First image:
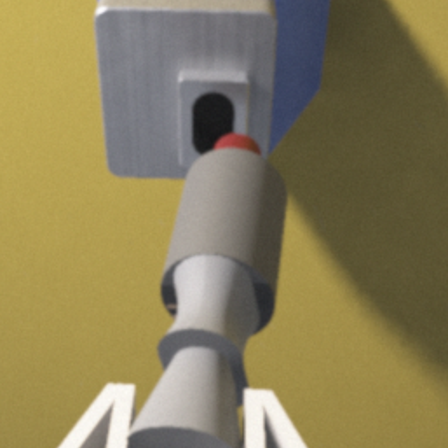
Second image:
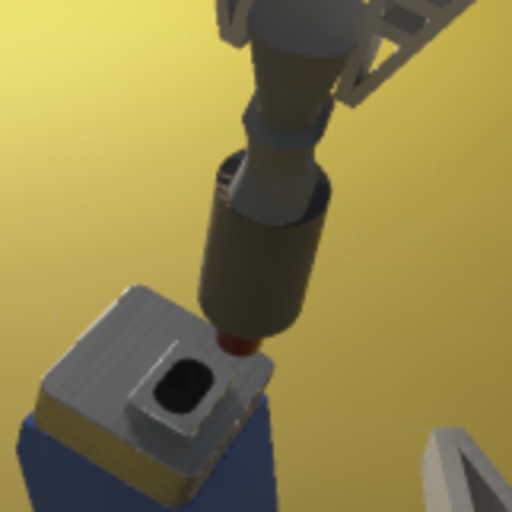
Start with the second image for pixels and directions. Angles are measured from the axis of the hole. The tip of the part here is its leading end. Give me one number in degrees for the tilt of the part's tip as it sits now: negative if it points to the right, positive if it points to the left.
-7.4°
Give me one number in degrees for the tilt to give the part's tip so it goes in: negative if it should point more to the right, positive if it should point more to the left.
+7.4°
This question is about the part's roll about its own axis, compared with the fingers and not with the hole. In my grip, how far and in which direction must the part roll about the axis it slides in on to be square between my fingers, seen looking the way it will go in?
12.3° clockwise
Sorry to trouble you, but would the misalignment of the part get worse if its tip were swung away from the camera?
Yes
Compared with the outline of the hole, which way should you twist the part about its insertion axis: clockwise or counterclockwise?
Twist it clockwise.
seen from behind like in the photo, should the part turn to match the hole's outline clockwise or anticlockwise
clockwise
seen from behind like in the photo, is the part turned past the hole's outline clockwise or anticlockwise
anticlockwise
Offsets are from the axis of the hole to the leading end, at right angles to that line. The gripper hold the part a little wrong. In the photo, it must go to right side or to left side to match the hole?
Left side
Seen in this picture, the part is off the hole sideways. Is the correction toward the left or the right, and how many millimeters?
Toward the left, 7.2 mm
